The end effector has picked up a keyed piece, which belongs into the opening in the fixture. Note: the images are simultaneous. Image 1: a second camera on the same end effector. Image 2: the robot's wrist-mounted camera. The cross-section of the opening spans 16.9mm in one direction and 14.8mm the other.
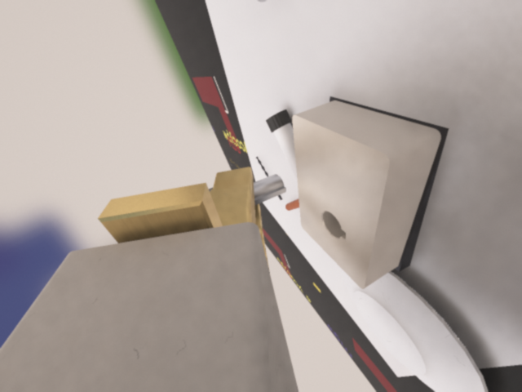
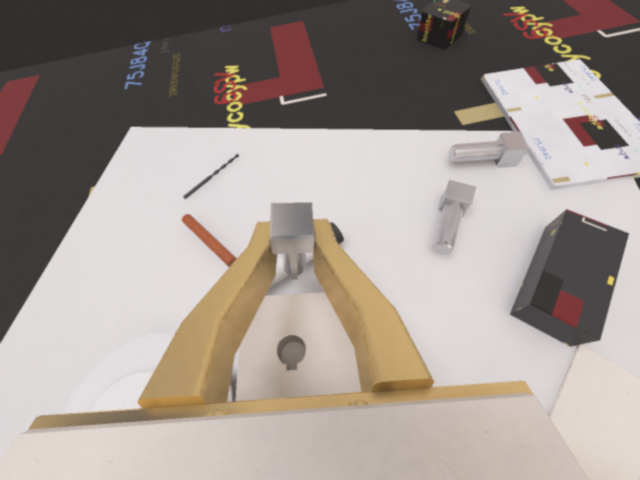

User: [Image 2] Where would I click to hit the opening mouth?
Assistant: (291, 349)

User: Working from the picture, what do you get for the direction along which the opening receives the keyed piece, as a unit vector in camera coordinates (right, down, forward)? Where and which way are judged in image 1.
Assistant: [0.88, -0.40, 0.27]

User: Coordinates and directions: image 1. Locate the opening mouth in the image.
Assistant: (331, 225)

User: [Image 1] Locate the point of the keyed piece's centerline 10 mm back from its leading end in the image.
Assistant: (266, 188)

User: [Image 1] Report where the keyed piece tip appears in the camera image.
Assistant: (279, 183)

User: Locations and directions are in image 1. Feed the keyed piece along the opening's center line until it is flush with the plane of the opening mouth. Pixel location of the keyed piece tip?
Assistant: (284, 180)

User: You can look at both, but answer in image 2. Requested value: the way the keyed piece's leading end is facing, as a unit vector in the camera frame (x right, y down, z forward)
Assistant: [-0.06, 0.47, 0.88]

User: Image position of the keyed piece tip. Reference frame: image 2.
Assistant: (294, 266)

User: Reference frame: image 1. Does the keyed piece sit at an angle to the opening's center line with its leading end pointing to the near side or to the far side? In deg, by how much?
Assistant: 2° to the far side

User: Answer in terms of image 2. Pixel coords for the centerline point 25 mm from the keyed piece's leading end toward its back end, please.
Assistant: (293, 246)

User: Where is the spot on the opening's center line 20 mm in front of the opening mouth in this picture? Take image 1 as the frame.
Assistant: (298, 242)

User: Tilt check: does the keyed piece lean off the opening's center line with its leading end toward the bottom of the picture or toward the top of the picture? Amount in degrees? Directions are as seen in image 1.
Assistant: 1° down

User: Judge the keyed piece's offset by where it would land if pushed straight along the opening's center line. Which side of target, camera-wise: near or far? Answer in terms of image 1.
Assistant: Far.

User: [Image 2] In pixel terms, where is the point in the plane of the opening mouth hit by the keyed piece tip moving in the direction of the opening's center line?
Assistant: (294, 268)

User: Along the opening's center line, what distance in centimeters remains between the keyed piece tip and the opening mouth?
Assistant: 0.36 cm

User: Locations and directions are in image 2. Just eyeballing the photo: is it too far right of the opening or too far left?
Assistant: It's too far right.

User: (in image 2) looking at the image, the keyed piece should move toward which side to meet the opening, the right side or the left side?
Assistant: the left side
